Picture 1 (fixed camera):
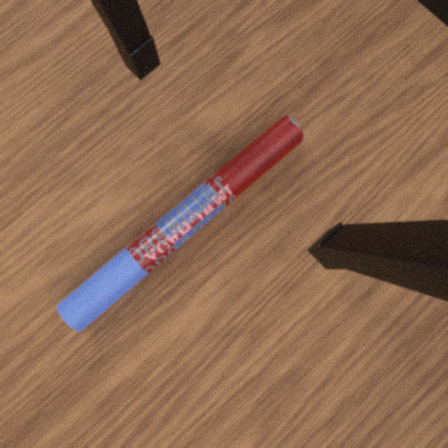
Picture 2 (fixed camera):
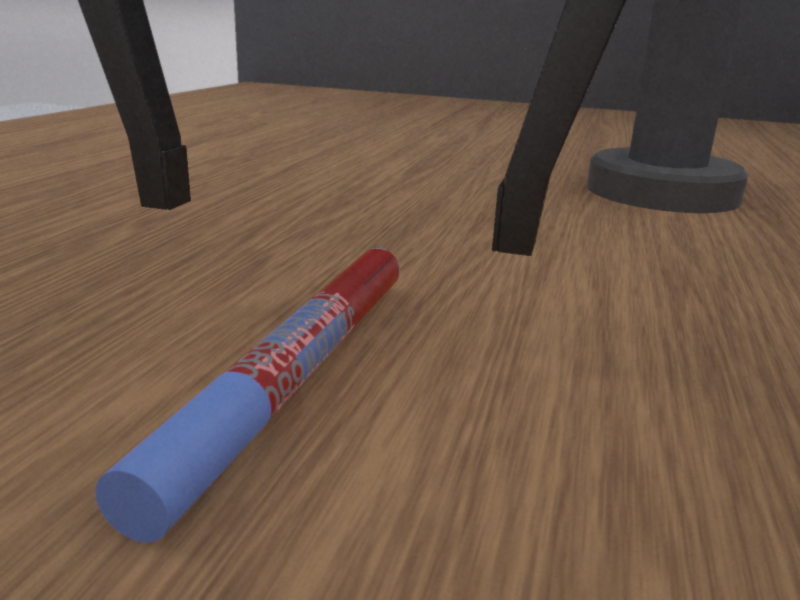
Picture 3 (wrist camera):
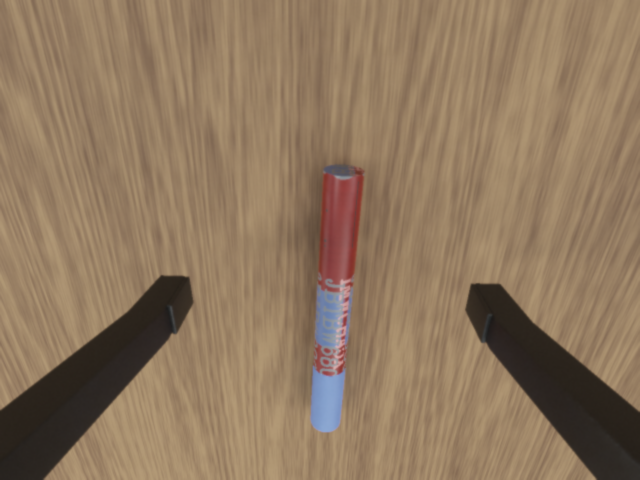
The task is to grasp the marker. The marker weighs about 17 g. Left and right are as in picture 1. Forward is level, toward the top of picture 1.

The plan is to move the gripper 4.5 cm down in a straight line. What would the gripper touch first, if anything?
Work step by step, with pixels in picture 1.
Path of the gripper's tip: (230, 152) to (229, 182)
Height above the table: 3.5 cm to -0.9 cm
After 3.6 cm, a finger hits the table at (310, 244).
Answer: The table
